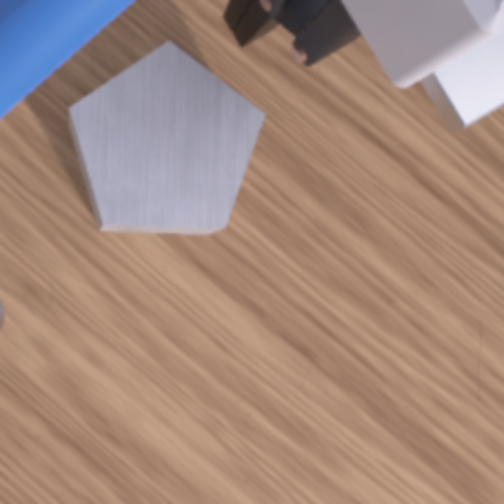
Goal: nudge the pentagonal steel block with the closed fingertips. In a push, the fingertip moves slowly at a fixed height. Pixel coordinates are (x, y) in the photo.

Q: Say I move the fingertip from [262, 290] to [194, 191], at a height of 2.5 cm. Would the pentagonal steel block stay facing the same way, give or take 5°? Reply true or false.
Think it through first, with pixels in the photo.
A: In the photo, it goes mostly up.
The center of mass is at [160, 150]. Projected to the push's height, it's at [164, 145].
The push's line passes through the center of mass.
Pushing up, through the center of mass, slides it with almost no turn.
Answer: true
